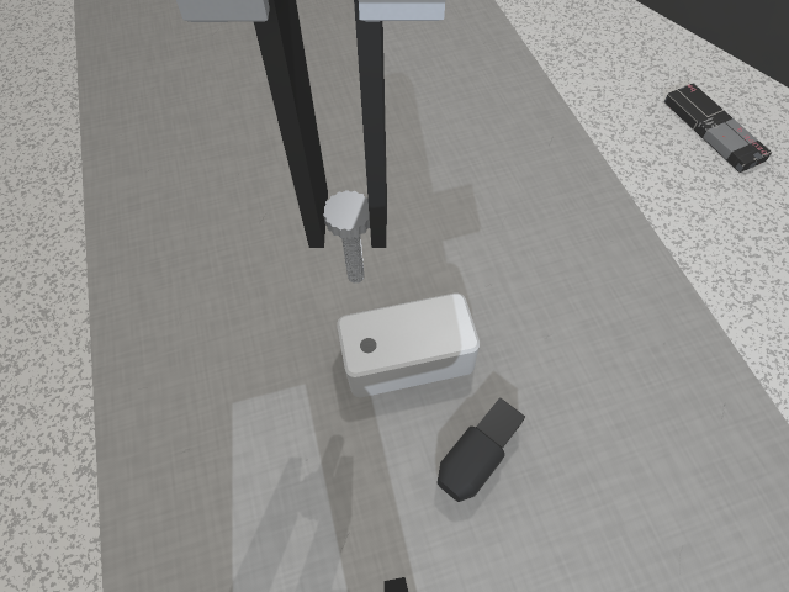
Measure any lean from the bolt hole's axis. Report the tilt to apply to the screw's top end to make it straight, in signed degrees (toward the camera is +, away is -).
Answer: -2°
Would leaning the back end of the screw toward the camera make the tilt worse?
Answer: Yes
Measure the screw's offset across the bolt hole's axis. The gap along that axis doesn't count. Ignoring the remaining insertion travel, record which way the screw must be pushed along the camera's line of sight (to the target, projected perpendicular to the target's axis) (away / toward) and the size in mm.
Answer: Toward, 2.8 mm
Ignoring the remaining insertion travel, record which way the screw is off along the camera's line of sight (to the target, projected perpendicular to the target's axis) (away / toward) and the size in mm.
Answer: Away, 2.8 mm
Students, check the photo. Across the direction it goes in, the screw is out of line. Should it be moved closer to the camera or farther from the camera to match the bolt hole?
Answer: Closer
